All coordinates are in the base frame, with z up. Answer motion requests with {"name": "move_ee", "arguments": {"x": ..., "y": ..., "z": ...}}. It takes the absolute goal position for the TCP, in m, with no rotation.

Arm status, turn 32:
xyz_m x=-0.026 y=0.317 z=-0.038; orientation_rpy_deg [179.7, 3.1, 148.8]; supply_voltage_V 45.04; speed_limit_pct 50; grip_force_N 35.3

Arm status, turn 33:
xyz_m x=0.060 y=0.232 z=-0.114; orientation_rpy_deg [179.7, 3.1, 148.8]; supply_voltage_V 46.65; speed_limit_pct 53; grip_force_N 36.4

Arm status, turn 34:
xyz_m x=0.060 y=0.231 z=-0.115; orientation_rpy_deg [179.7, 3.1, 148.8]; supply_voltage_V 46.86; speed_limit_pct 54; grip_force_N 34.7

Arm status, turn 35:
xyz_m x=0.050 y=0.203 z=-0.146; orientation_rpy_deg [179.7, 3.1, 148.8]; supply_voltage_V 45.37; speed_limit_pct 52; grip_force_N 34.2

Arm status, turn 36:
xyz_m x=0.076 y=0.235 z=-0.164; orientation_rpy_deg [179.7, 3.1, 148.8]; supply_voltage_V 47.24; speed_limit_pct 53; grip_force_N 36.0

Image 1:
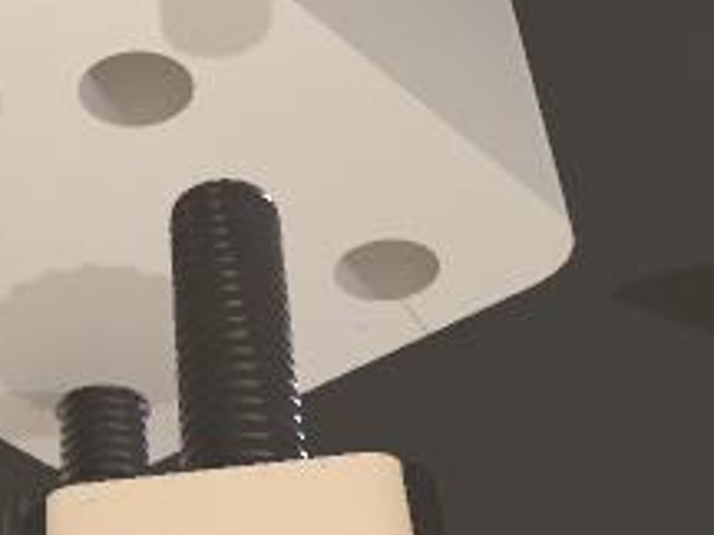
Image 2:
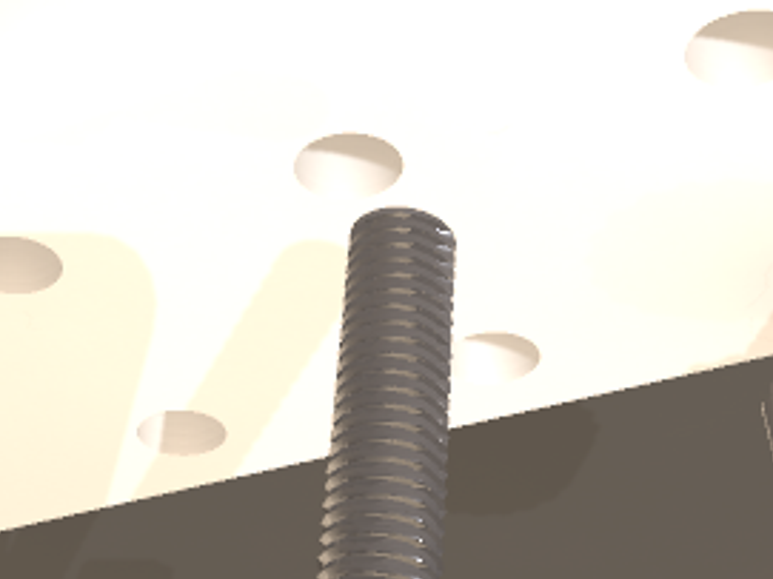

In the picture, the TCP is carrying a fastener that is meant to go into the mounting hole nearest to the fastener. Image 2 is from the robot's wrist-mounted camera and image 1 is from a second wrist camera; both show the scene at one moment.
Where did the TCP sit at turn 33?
x=0.060 y=0.232 z=-0.114
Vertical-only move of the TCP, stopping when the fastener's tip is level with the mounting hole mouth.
{"name": "move_ee", "arguments": {"x": 0.076, "y": 0.235, "z": -0.174}}
